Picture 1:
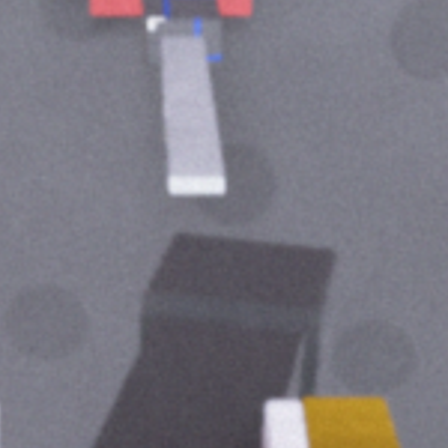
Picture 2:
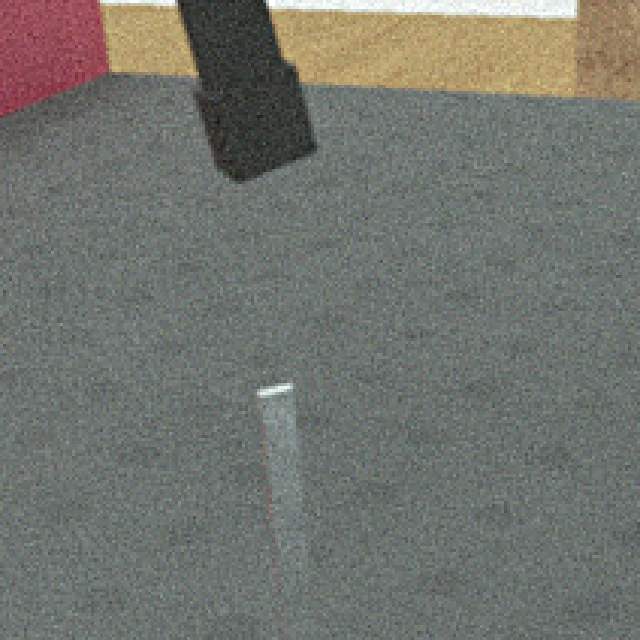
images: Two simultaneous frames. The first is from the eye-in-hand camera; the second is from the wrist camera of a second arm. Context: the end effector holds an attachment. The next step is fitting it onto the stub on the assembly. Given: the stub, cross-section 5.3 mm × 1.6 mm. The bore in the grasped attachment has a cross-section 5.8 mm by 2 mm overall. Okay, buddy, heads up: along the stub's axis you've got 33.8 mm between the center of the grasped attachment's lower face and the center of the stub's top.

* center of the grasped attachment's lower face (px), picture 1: [251, 294]
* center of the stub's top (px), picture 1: [197, 184]
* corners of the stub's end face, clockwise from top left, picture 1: [169, 177], [224, 177], [224, 192], [169, 192]
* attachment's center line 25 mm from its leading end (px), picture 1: [198, 437]
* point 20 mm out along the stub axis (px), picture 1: [204, 259]
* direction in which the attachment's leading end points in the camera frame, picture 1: [0.20, -0.38, 0.90]
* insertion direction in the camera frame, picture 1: [0.00, -0.38, 0.92]
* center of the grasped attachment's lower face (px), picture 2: [267, 160]
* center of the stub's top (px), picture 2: [274, 390]
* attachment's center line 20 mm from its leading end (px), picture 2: [227, 22]
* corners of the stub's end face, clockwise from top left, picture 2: [256, 392], [289, 384], [293, 388], [260, 396]
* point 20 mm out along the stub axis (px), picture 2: [262, 263]
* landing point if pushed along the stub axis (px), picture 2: [287, 380]
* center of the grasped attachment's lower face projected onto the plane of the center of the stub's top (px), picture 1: [229, 161]
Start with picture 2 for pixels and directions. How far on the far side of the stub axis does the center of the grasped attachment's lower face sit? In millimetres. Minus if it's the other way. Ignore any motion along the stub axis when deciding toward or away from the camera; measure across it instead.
3.3
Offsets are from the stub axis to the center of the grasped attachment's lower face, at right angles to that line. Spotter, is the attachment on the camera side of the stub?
No
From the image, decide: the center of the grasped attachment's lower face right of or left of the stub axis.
right
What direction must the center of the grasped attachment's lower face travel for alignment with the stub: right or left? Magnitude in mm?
left, 2.1 mm
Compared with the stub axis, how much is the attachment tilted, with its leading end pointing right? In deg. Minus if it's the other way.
10.7
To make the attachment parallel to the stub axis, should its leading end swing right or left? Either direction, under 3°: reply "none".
left
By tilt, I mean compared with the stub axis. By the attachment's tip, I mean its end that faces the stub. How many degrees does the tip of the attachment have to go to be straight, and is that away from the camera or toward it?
4.8°, toward the camera
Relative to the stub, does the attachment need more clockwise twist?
No.
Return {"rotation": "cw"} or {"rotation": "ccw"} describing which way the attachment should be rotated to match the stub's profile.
{"rotation": "ccw"}
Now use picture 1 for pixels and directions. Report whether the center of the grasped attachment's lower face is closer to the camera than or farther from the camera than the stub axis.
closer
